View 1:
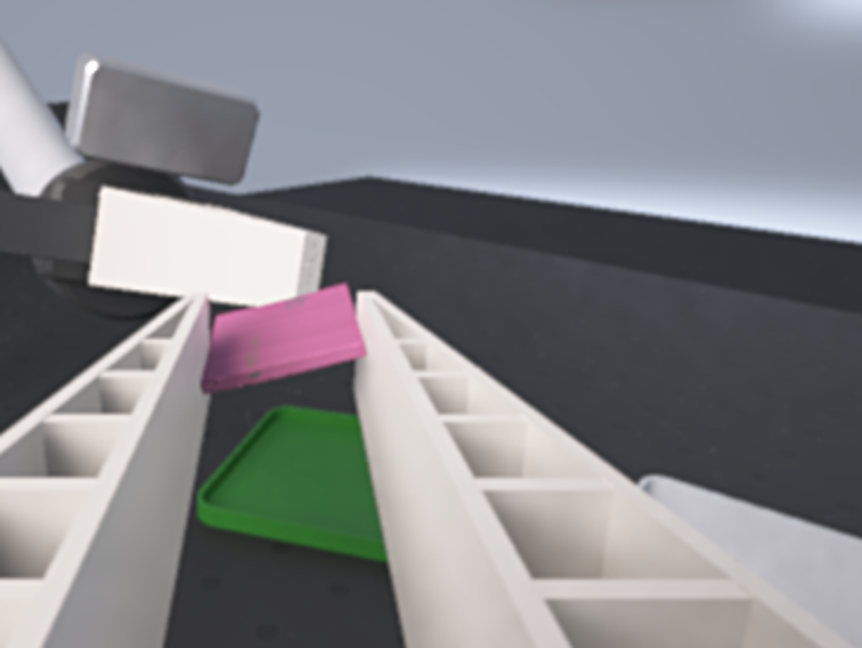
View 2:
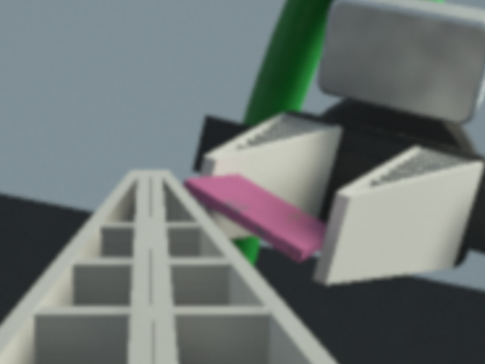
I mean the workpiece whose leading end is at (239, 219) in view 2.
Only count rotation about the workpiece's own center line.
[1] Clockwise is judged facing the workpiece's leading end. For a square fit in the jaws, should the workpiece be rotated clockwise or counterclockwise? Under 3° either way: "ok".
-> counterclockwise

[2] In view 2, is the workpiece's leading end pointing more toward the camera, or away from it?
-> toward
